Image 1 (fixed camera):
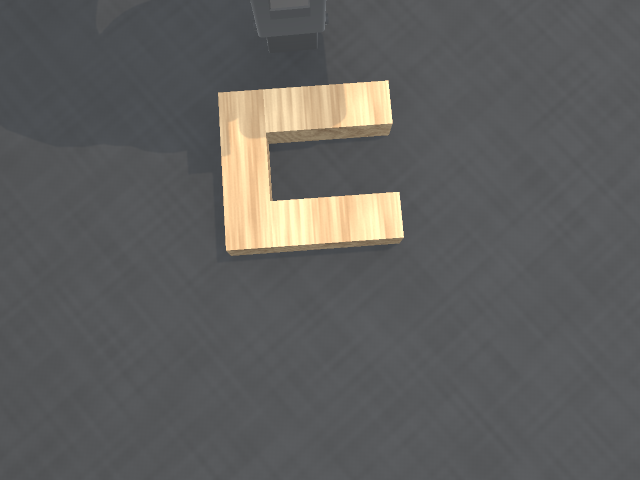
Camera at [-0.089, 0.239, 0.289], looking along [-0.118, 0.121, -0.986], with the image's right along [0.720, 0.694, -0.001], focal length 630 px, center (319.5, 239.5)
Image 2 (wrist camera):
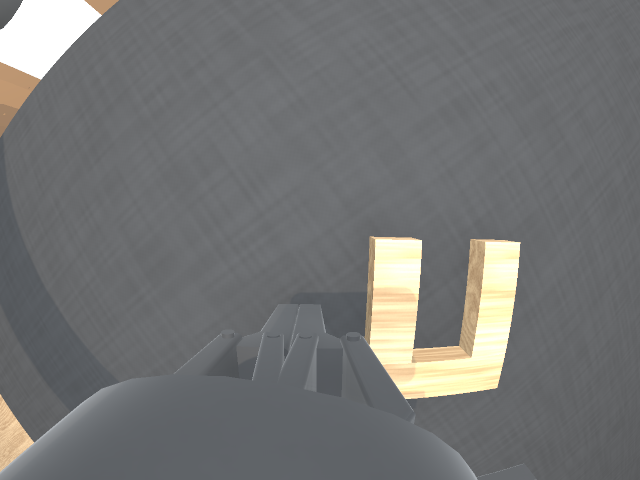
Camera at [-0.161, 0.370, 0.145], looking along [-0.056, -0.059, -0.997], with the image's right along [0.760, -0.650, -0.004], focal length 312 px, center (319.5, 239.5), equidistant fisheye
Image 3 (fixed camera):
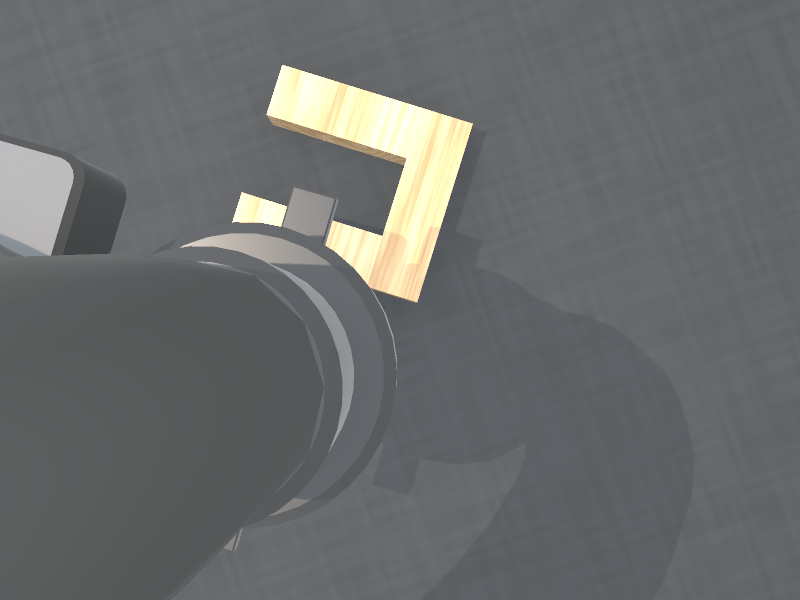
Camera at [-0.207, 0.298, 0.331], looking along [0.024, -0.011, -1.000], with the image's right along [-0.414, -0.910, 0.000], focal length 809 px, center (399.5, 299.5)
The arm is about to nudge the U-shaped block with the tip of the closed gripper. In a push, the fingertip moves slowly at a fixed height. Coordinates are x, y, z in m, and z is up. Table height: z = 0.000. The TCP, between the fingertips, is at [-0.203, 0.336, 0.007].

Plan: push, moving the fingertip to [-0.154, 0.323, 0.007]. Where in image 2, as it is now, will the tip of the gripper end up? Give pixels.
[399, 282]

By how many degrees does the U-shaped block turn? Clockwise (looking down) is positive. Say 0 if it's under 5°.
17

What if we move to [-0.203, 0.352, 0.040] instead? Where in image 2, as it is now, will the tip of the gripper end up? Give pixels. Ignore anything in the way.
[265, 328]

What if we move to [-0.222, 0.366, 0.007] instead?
[228, 306]

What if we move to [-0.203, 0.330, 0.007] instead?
[308, 336]
